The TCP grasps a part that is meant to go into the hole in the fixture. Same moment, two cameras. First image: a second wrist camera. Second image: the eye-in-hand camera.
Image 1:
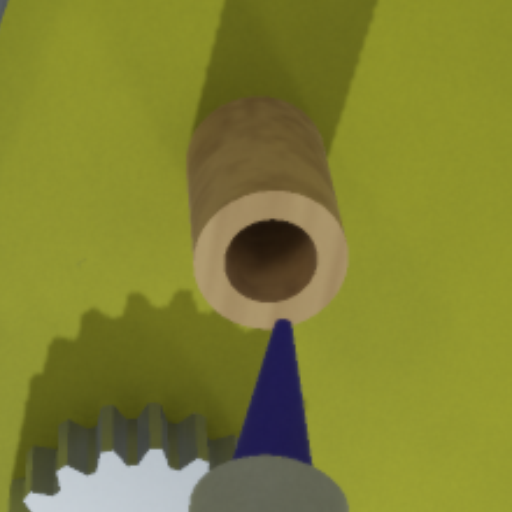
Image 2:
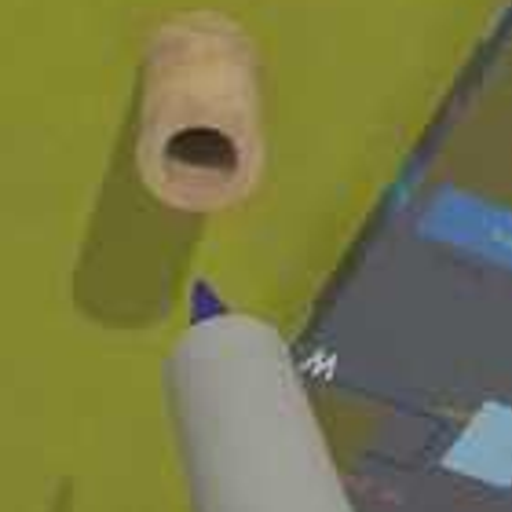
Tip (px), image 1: [283, 324]
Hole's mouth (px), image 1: [270, 261]
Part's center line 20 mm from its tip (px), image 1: [273, 455]
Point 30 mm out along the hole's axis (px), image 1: [290, 385]
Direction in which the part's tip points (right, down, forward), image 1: [0.12, -0.74, 0.67]
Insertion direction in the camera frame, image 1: [0.00, -0.55, 0.83]
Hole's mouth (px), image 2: [200, 159]
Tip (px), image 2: [200, 286]
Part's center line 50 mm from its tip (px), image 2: [255, 463]
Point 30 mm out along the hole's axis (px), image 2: [197, 276]
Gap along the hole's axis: 25.5 mm
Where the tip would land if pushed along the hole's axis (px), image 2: [201, 187]
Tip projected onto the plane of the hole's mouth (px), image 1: [267, 224]
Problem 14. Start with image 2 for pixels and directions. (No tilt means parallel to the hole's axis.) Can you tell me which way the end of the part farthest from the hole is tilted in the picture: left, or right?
Right
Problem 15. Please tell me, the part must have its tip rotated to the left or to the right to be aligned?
To the right.
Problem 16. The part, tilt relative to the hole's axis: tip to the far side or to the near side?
Far side
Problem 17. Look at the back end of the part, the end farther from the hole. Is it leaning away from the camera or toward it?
Toward it
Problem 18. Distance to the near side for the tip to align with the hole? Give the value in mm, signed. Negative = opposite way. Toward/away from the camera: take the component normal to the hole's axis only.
5.2
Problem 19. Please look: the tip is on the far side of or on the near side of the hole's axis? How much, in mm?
Far side, 5.2 mm
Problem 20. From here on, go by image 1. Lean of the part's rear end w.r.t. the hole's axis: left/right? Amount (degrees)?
Left, 9.1 deg
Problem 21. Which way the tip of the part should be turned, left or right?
It should be turned to the left.
